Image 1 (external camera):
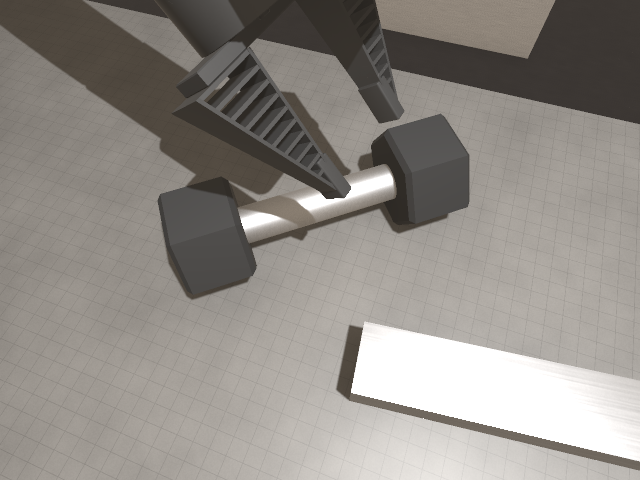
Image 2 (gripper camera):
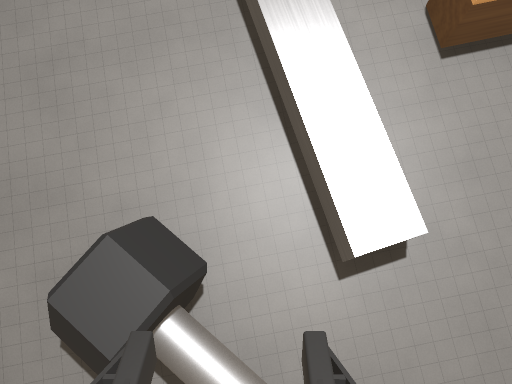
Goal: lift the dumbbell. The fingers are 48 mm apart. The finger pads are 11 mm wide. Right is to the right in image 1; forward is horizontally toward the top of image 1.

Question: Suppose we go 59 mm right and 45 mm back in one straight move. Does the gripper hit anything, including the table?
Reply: No.
